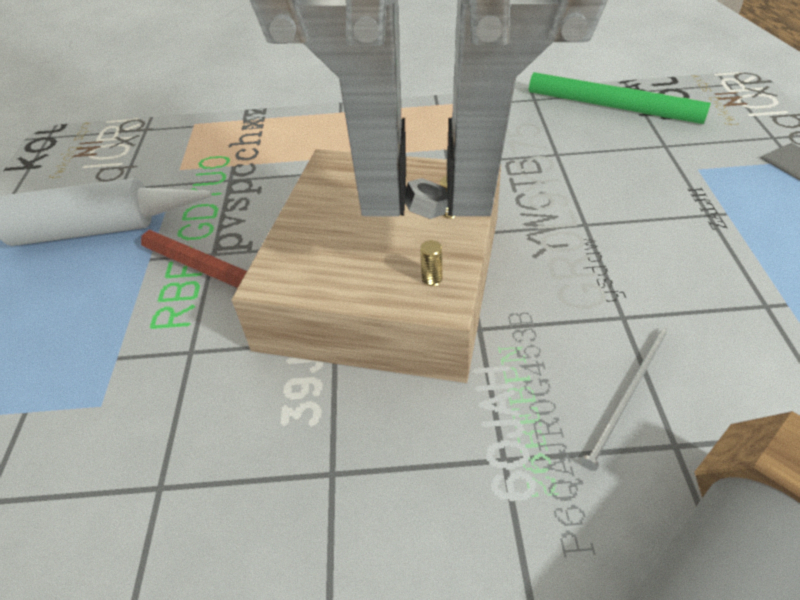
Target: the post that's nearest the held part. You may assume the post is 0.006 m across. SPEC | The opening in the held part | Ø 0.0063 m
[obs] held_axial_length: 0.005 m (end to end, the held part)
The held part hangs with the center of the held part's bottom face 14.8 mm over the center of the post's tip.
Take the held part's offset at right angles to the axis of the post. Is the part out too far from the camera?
No
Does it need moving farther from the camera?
Yes.
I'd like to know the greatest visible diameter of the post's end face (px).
22
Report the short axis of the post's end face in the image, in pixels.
15
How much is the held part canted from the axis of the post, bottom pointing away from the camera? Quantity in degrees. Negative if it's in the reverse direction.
-10.2
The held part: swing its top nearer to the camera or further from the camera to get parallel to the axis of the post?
Nearer
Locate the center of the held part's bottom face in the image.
(422, 207)
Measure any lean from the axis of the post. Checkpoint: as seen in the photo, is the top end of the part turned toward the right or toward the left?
right
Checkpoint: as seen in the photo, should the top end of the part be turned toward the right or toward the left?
left
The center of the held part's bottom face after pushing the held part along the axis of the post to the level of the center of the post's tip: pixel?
(424, 252)
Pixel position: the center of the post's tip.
(431, 246)
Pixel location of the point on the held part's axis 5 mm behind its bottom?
(429, 190)
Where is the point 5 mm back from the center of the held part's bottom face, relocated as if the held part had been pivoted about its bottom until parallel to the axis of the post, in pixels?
(422, 191)
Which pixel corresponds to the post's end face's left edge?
(420, 247)
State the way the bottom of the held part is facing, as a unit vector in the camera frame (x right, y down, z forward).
[-0.30, 0.76, 0.57]
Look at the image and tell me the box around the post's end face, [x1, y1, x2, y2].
[420, 239, 441, 254]
